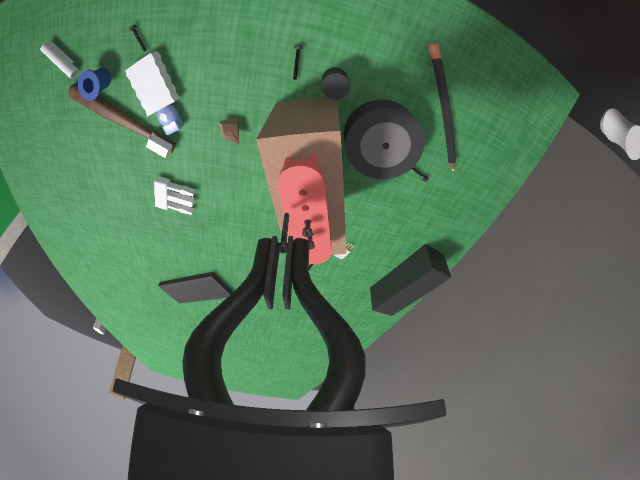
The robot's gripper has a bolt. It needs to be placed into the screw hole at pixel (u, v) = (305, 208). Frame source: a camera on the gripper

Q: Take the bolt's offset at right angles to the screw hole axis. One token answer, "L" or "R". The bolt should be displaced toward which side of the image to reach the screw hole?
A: R
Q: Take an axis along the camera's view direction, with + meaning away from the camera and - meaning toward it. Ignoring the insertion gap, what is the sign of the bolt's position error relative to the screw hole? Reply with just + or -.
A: +
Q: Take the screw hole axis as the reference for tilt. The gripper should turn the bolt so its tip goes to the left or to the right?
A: So the tip goes to the right.
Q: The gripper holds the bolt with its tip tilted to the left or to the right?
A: The tip is tilted to the left.
